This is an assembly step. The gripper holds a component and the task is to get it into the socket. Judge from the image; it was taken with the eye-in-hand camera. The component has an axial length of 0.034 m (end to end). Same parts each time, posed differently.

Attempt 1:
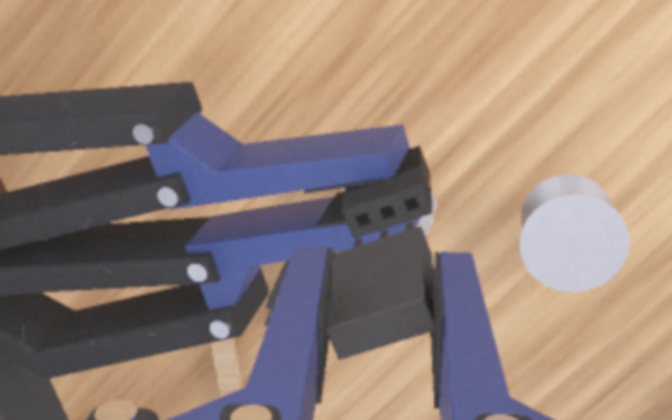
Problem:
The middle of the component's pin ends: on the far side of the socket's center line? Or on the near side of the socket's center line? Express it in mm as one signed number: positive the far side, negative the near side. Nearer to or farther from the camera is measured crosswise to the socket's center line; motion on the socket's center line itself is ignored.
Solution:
-0.1
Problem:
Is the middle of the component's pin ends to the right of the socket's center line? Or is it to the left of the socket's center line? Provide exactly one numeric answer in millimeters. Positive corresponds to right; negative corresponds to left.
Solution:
-0.3
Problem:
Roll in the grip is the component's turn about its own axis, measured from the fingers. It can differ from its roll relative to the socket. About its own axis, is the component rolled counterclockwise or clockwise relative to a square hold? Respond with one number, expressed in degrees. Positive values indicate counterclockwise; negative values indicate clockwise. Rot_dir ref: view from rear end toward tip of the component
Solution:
22
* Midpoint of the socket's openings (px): [387, 212]

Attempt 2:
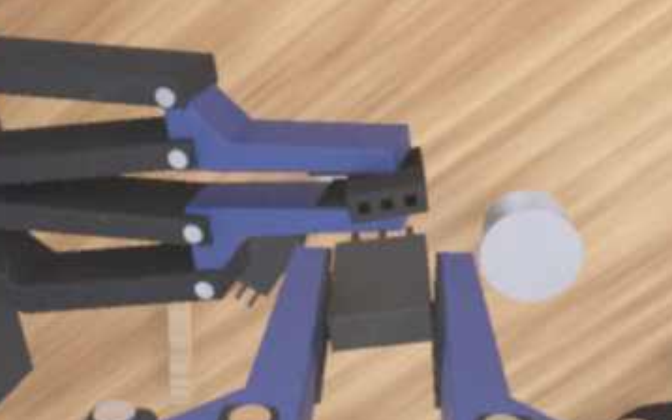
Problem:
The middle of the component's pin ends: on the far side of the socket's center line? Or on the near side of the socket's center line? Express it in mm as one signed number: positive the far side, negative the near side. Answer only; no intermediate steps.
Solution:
-4.9
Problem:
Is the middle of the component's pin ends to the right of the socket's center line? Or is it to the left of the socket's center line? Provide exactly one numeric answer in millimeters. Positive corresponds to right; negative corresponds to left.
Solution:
-0.9
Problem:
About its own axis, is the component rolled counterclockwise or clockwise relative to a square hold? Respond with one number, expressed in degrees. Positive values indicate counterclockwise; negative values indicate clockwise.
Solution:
9
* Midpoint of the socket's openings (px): [387, 205]

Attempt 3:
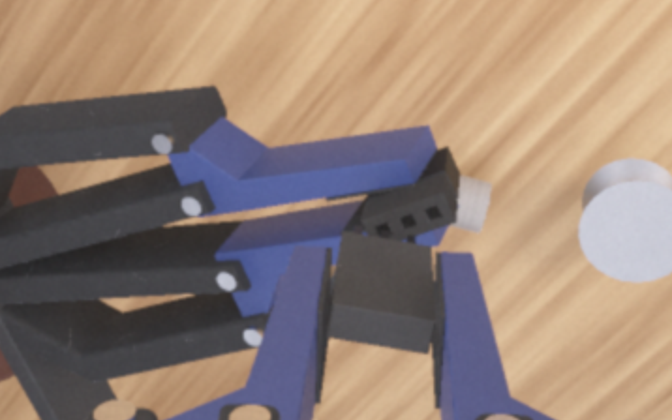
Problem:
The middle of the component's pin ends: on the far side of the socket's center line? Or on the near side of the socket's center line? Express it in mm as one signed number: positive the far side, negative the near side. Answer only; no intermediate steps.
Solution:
2.7
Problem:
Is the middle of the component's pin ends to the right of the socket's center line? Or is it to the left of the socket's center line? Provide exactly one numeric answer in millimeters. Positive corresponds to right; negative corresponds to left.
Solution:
-3.9
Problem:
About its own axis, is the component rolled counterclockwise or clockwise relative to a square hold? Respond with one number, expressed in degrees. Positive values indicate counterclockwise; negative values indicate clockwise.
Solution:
-8
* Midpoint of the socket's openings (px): [408, 222]

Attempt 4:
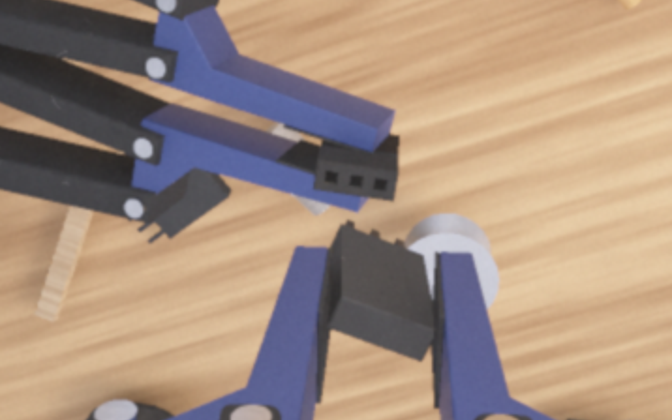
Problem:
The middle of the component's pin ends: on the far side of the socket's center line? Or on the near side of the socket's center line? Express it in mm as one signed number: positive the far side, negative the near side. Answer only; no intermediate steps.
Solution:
2.7
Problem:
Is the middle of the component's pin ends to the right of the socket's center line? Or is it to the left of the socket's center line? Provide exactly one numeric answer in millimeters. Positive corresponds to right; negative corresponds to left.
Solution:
4.5
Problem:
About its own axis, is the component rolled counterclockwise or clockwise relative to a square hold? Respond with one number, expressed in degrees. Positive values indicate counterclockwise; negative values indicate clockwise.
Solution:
-22
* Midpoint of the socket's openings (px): [355, 181]

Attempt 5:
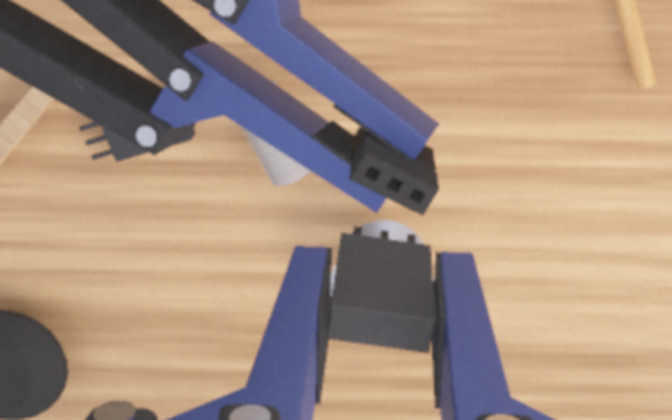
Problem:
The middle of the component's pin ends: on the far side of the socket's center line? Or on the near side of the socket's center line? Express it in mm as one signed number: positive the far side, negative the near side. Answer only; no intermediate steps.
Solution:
4.2
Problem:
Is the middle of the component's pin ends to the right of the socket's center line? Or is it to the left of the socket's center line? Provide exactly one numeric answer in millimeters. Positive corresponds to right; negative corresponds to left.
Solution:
-2.3
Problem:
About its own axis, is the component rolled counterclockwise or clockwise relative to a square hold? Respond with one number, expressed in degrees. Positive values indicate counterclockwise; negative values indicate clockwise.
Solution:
-7
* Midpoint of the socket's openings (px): [394, 185]

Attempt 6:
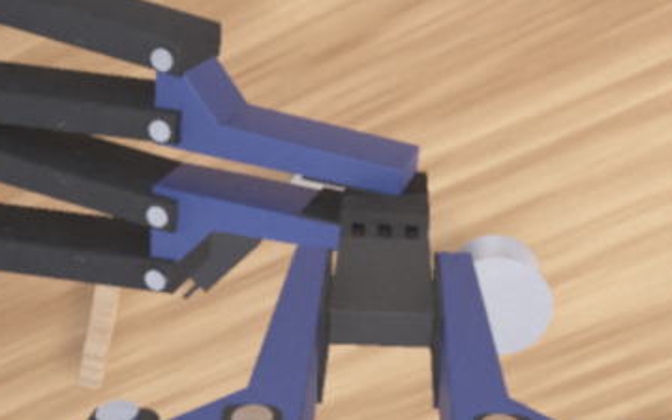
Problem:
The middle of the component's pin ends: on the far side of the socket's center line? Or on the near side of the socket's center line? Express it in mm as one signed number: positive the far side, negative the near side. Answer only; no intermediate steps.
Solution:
0.0
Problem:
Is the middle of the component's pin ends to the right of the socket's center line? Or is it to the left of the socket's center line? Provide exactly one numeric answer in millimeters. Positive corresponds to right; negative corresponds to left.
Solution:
0.0
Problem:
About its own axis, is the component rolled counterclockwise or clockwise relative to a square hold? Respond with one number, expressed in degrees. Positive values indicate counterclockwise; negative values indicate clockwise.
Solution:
0
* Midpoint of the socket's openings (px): [384, 230]
